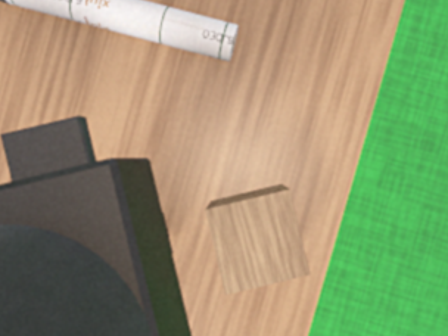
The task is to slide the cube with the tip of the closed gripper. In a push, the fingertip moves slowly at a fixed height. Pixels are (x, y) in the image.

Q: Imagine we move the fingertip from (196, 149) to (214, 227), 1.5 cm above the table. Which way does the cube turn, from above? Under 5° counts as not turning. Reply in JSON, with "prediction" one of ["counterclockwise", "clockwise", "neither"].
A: {"prediction": "counterclockwise"}
